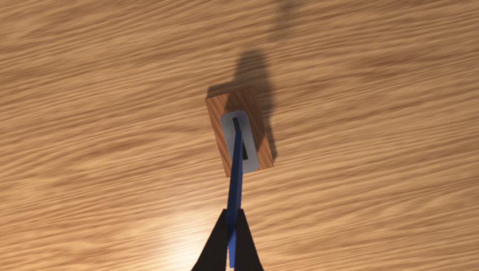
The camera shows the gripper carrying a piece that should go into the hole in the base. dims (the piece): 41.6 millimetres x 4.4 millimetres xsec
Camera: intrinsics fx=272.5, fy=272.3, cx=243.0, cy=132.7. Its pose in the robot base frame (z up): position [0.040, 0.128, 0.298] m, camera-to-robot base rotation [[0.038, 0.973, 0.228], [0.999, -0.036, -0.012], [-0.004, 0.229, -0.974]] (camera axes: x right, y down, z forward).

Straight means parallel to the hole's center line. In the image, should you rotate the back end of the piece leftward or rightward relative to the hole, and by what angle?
Rightward, 2°
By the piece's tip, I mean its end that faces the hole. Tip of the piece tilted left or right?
Right
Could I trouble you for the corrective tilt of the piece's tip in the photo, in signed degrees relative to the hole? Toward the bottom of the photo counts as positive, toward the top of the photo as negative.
+17°
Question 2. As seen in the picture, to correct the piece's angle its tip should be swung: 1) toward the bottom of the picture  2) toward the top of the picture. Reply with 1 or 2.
1
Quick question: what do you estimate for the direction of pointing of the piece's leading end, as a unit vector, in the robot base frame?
[-0.29, 0.04, -0.96]
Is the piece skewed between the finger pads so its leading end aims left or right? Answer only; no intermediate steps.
Right
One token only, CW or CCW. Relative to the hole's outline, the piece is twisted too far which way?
CW
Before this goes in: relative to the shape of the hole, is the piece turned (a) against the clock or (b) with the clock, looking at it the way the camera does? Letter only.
b
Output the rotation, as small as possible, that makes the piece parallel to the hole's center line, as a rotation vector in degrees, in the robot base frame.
[-2, -17, 0]
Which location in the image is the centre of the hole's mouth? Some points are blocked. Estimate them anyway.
(240, 139)
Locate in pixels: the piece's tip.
(239, 153)
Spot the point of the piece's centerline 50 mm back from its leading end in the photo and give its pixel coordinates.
(235, 199)
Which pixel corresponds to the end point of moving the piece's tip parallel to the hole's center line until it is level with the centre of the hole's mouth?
(240, 139)
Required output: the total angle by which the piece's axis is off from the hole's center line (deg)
17 degrees
